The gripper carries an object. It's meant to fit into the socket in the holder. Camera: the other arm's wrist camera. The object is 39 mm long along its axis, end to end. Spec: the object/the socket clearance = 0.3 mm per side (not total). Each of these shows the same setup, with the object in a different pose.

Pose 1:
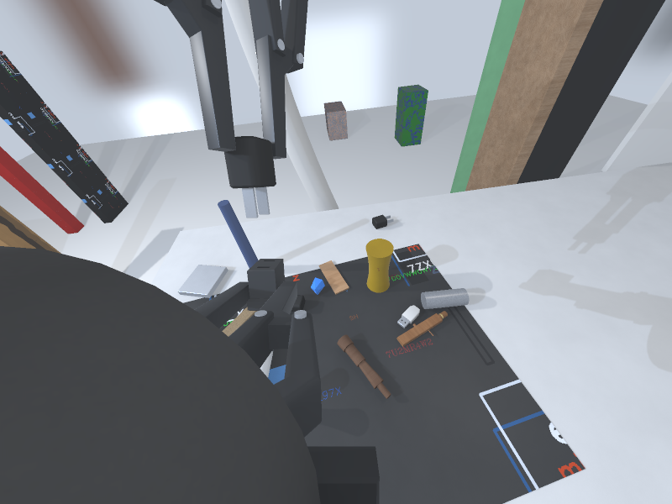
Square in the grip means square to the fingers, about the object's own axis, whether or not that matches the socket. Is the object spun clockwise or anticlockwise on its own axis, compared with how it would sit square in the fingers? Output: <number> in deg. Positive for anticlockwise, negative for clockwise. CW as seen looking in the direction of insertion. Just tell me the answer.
20
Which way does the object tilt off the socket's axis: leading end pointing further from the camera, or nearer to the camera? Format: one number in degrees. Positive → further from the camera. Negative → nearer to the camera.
2
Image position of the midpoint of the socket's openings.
(266, 263)
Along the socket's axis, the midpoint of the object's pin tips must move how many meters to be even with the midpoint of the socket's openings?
0.0280 m

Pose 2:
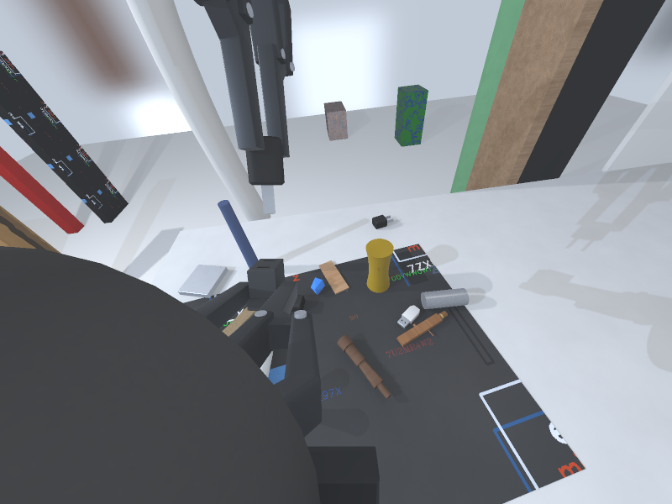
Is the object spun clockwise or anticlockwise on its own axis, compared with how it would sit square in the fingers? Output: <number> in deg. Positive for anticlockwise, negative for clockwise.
25
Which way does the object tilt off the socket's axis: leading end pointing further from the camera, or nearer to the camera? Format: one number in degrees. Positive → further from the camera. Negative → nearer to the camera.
0
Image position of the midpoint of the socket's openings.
(266, 263)
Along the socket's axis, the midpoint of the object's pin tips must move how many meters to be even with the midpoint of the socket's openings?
0.0292 m

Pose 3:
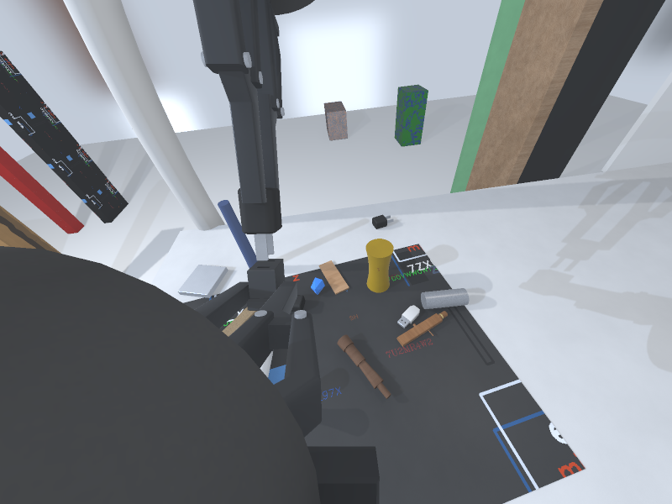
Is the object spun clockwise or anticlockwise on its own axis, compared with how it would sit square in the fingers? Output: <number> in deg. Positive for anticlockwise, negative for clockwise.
0
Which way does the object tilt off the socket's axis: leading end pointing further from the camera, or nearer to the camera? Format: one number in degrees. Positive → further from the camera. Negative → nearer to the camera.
0
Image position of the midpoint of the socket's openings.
(266, 263)
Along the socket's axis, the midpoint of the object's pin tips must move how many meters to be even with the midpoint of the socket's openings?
0.0040 m

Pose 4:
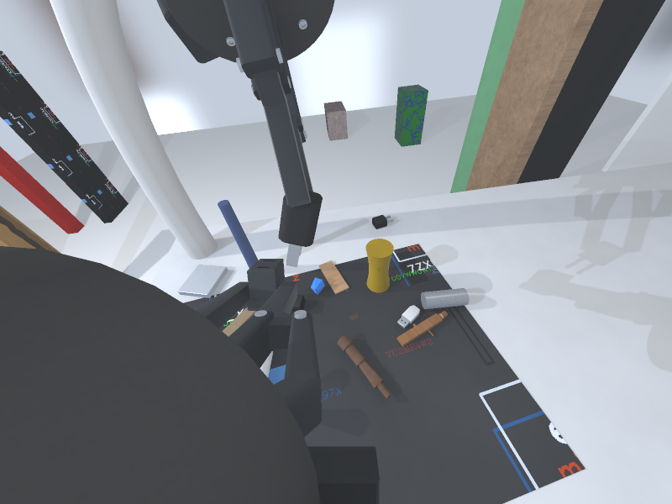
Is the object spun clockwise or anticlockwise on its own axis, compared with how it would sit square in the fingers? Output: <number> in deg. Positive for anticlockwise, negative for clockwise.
7
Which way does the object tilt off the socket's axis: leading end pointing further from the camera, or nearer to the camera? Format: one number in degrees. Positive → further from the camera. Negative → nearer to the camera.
18
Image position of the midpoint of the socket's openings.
(266, 263)
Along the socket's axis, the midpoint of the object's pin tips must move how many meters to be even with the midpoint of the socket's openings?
0.0025 m

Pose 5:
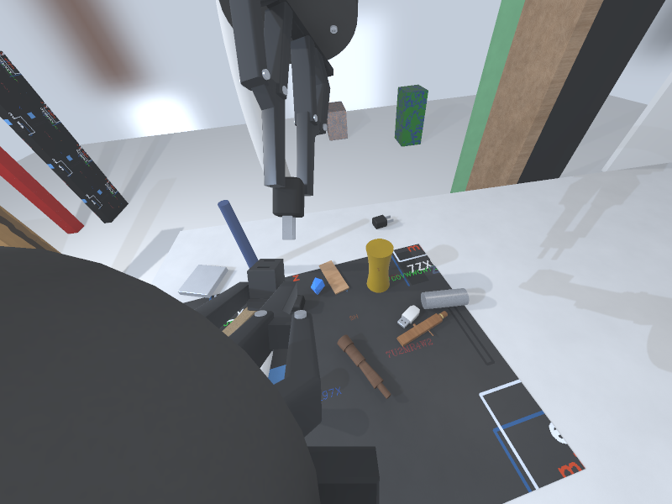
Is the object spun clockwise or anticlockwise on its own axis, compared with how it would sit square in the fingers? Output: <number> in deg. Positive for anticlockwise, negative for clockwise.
26
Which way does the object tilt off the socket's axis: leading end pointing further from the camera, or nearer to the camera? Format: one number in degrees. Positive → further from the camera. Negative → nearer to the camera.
-10
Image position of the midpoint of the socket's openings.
(266, 263)
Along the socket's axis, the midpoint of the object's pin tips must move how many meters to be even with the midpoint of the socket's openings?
0.0096 m

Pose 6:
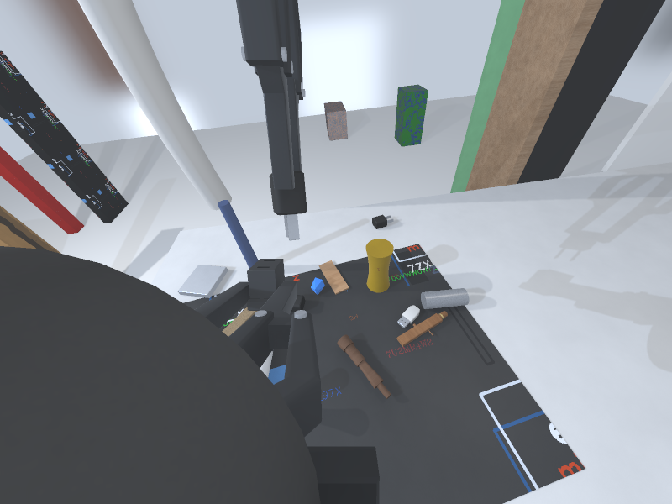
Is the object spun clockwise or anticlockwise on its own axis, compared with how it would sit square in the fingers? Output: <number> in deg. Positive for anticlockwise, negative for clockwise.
19
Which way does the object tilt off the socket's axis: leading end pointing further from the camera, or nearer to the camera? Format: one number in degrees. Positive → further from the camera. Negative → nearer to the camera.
-1
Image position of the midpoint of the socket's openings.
(266, 263)
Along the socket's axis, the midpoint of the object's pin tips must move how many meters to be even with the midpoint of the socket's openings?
0.0127 m

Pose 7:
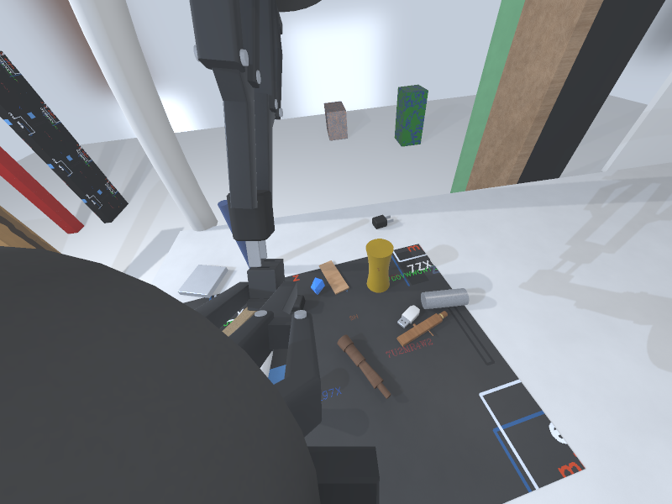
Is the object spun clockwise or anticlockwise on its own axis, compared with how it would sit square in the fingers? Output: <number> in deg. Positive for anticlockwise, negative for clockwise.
0
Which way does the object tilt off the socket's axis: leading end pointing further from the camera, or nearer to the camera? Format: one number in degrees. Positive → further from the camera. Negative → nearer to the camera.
5
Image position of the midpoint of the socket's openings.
(266, 263)
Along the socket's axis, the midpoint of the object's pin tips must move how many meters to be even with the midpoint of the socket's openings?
0.0023 m

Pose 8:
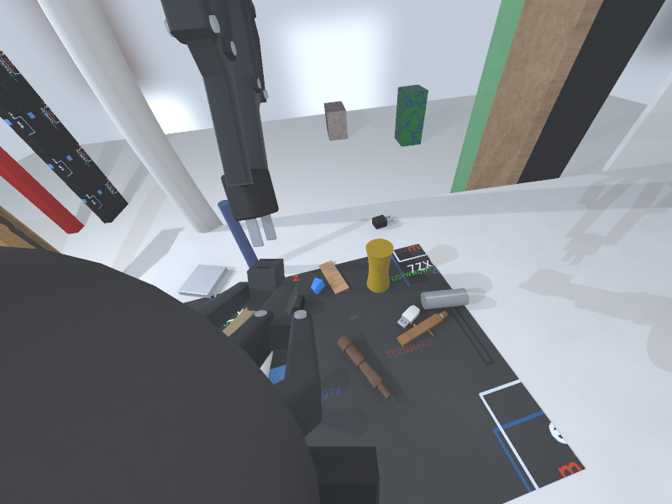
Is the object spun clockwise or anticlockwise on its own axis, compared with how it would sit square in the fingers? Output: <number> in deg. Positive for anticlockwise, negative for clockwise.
-21
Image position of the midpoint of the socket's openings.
(266, 263)
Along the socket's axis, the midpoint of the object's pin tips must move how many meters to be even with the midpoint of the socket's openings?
0.0129 m
